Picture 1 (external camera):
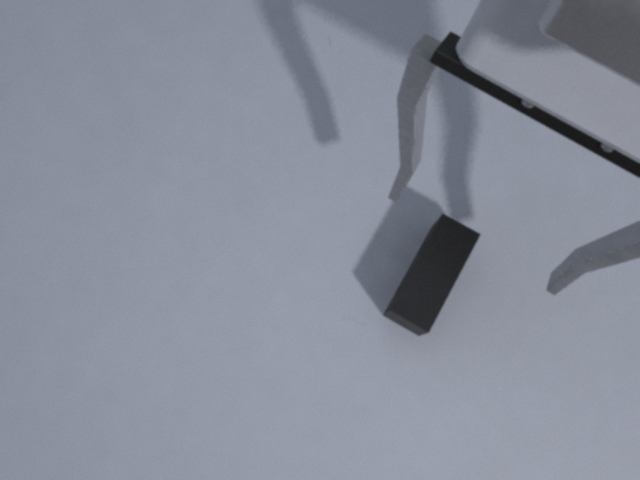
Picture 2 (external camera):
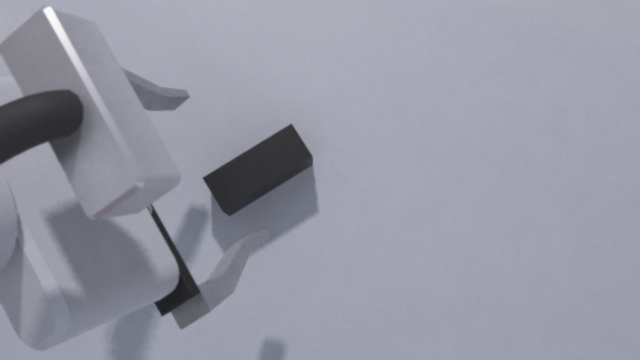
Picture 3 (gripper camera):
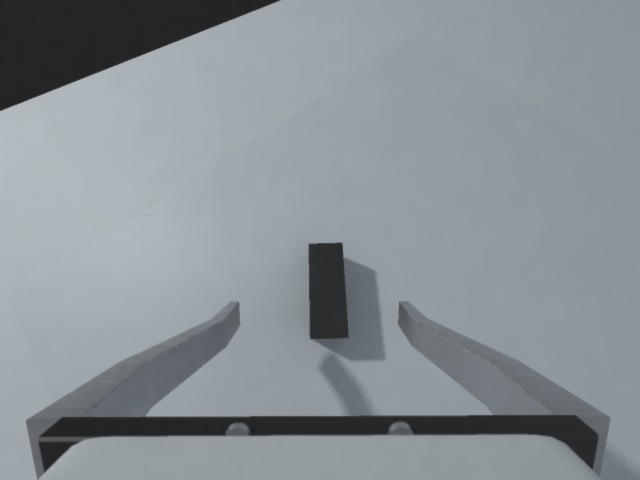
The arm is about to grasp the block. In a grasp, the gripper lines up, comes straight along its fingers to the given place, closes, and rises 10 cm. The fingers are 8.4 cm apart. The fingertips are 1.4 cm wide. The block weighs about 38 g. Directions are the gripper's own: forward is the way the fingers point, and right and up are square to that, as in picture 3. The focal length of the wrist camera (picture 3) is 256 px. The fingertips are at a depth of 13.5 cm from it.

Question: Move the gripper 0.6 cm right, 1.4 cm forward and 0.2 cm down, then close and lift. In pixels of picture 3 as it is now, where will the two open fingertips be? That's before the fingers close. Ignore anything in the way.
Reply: (258, 306) and (401, 306)

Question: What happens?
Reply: The fingers miss it, and close on air.

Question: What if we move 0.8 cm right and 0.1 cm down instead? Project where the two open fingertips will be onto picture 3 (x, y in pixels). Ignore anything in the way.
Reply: (254, 315) and (413, 314)

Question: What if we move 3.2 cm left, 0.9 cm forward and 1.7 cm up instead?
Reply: (185, 278) and (337, 278)

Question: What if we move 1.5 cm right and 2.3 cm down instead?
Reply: (269, 354) and (424, 353)

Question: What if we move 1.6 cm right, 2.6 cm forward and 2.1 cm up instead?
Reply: (276, 263) and (412, 263)

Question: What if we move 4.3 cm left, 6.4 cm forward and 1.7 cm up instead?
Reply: (208, 256) and (317, 256)

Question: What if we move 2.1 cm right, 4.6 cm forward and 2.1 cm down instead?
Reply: (289, 312) and (406, 312)

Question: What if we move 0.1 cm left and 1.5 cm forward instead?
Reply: (245, 302) and (389, 302)

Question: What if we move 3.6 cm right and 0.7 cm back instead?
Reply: (306, 319) and (473, 318)
